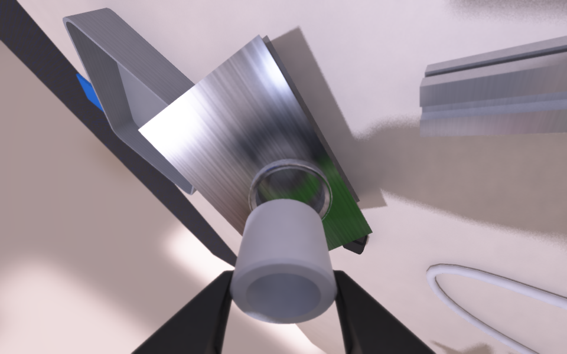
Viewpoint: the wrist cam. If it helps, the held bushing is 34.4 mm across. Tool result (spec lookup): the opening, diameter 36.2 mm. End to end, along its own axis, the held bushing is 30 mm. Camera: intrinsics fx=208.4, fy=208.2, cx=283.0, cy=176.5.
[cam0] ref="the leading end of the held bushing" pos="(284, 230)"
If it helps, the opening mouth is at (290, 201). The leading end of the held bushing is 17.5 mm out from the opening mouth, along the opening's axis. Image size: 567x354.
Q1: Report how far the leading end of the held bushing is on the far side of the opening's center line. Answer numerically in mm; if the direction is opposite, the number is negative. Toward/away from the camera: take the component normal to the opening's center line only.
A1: 3.2
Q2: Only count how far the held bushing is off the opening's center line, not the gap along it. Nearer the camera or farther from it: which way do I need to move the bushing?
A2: Nearer the camera.
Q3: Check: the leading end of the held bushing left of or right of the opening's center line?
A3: left
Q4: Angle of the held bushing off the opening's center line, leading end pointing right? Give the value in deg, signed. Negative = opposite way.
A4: 1
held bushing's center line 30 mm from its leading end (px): (283, 297)
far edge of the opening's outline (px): (290, 228)
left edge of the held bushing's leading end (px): (245, 231)
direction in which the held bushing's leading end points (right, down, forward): [0.01, -0.49, 0.87]
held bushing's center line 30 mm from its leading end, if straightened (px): (284, 296)
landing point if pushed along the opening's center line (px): (283, 207)
